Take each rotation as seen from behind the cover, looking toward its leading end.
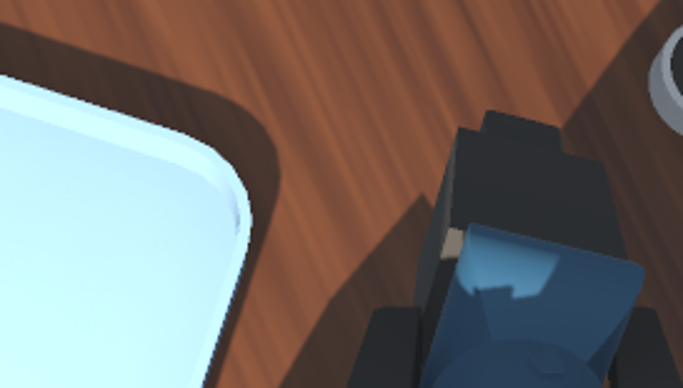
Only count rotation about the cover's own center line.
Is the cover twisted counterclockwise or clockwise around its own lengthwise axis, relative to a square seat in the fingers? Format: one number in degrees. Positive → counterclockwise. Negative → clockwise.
-16
